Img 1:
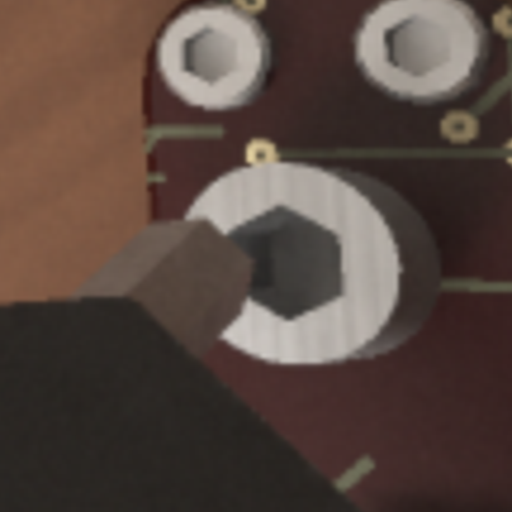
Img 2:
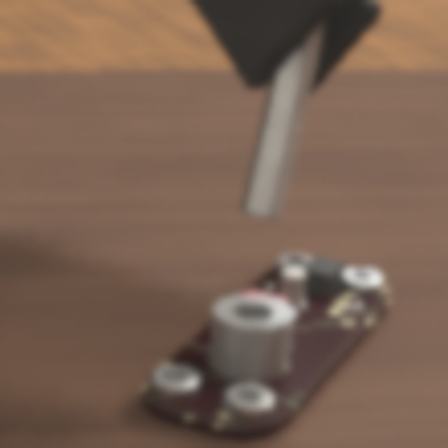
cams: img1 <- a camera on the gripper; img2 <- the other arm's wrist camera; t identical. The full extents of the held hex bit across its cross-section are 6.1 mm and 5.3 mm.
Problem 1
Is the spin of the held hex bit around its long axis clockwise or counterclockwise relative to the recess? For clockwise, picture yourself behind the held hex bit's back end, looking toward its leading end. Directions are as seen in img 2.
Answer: Clockwise
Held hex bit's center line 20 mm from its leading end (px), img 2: [291, 79]
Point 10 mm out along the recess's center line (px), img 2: [258, 247]
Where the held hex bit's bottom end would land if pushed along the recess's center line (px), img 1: [290, 263]
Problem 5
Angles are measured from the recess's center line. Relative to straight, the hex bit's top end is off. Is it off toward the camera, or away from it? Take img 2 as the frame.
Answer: away
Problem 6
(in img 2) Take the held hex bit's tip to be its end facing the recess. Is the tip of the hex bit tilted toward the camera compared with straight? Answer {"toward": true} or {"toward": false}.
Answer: {"toward": true}
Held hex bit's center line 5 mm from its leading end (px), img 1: [162, 300]
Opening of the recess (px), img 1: [284, 262]
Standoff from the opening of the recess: 14.7 mm
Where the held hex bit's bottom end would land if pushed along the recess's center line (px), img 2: [251, 310]
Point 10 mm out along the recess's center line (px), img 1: [223, 263]
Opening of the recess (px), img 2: [253, 311]
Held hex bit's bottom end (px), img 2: [259, 216]
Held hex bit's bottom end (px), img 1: [197, 264]
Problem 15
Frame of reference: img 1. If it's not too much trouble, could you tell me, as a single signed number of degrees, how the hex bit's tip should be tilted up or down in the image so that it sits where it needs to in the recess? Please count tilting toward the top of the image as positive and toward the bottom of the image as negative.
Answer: -21°
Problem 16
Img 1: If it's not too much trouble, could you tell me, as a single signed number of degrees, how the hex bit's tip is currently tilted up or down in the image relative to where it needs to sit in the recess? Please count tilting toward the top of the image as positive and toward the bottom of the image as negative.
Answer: +21°
